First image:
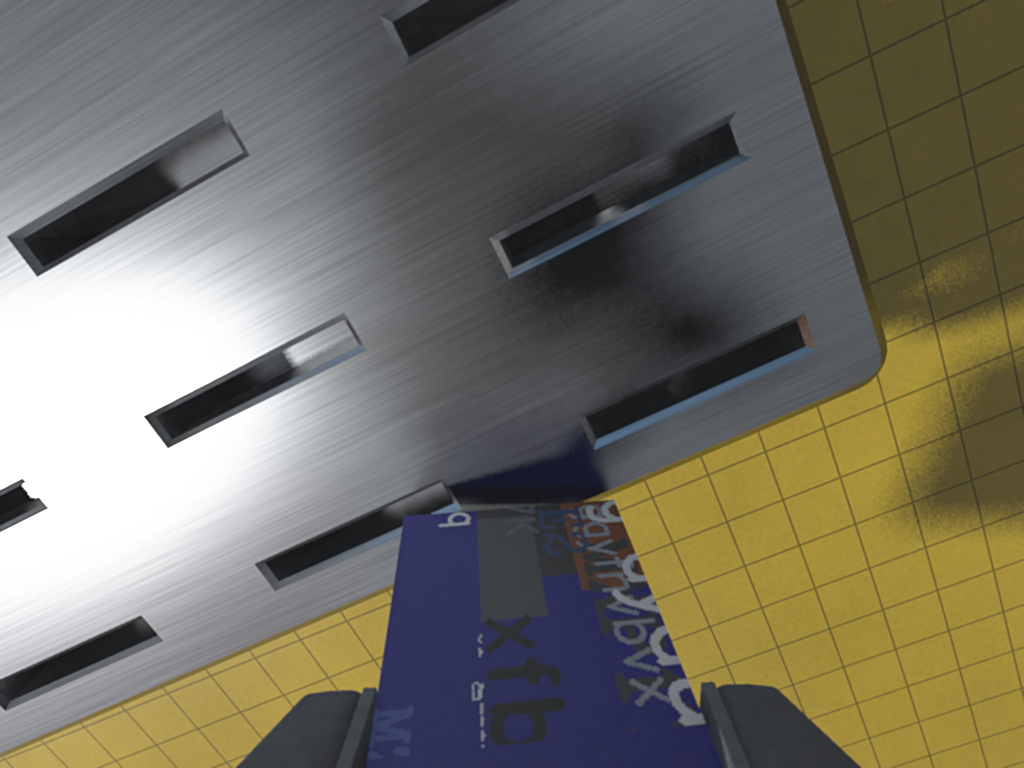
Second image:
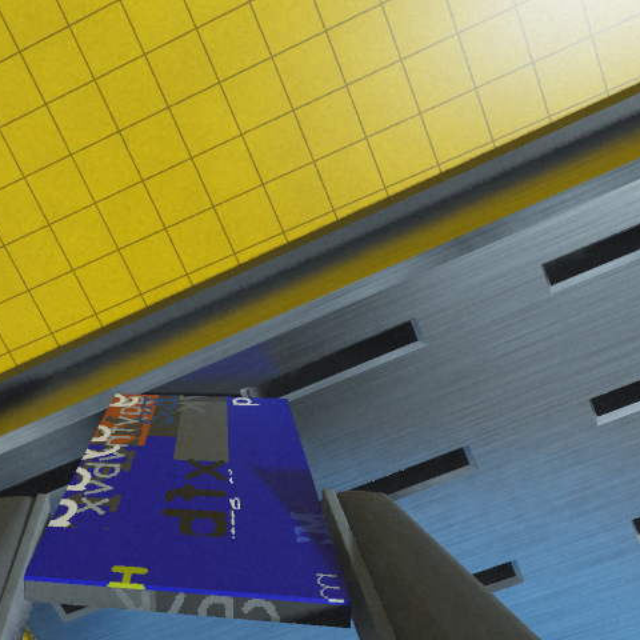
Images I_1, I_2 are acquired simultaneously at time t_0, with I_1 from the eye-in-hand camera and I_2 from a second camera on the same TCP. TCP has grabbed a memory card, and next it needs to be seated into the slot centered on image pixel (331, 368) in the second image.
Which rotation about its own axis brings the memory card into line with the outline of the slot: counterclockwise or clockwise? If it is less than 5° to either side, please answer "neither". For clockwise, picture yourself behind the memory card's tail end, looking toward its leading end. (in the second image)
counterclockwise
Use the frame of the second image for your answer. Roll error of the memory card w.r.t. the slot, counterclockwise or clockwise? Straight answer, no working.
clockwise
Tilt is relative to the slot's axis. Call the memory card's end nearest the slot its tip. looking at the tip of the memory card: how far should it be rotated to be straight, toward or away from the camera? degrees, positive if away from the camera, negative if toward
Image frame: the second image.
-8°
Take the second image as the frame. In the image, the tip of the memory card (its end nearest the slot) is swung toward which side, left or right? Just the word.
right
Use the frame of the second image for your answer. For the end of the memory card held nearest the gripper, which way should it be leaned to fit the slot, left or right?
right
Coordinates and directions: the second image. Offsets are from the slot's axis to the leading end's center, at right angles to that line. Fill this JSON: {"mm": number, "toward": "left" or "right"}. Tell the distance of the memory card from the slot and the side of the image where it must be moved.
{"mm": 19, "toward": "right"}
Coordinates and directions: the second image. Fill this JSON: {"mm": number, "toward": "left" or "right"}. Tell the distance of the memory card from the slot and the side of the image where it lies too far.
{"mm": 19, "toward": "left"}
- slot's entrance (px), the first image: (356, 536)
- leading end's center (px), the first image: (510, 514)
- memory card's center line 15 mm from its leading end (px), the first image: (523, 619)
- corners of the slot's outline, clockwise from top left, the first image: (262, 565), (440, 485), (453, 506), (276, 585)
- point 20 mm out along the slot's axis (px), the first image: (294, 670)
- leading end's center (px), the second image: (199, 402)
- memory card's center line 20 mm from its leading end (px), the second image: (190, 495)
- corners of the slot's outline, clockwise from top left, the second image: (245, 392), (412, 323), (420, 342), (254, 410)
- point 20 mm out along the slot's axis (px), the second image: (394, 466)
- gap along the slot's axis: 0.002 m
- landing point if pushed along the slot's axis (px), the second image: (199, 393)
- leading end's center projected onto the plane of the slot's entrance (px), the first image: (510, 503)
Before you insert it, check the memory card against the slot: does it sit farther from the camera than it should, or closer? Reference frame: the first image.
Closer
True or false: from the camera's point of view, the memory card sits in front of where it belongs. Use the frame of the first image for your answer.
True
